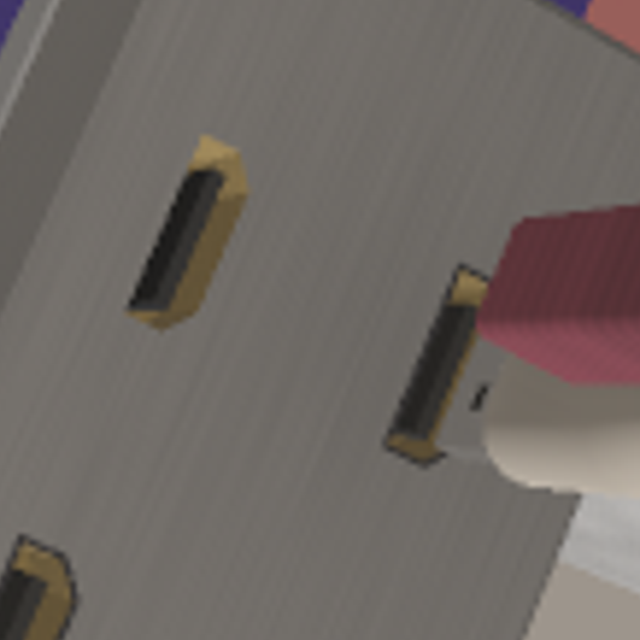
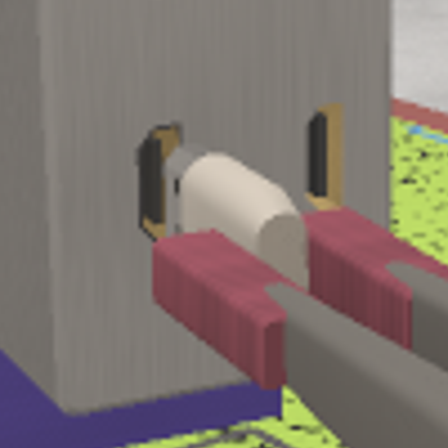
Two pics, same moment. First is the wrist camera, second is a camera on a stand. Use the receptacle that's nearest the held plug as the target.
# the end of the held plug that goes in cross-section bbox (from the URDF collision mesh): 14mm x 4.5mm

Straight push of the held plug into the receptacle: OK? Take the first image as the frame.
Yes. It's lined up and straight, so push it straight in.
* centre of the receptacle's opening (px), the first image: (453, 370)
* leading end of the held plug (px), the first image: (492, 371)
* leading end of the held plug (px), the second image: (180, 197)
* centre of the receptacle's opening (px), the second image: (160, 185)
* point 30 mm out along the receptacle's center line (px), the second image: (263, 254)
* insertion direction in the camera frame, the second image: [-0.35, -0.31, 0.88]
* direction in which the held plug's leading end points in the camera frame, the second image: [-0.35, -0.32, 0.88]
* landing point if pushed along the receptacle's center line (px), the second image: (161, 184)
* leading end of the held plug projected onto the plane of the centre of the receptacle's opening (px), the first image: (452, 371)
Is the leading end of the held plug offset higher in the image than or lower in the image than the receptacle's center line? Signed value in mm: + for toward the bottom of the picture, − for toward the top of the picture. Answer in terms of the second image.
0
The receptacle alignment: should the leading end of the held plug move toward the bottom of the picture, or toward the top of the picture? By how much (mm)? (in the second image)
0 mm
